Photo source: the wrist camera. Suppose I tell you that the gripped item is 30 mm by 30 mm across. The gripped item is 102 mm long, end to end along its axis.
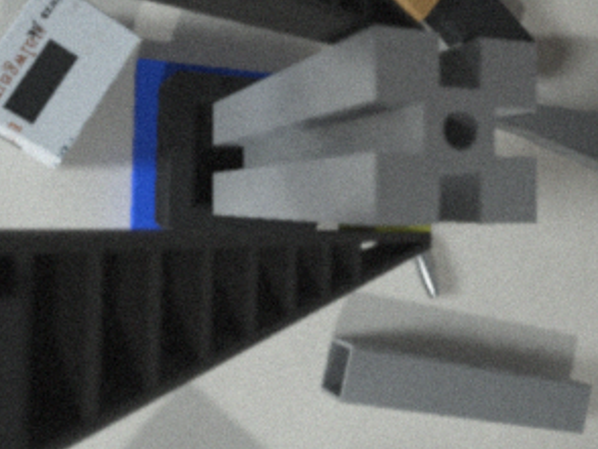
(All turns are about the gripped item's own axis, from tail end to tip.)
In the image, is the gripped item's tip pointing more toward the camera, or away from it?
away
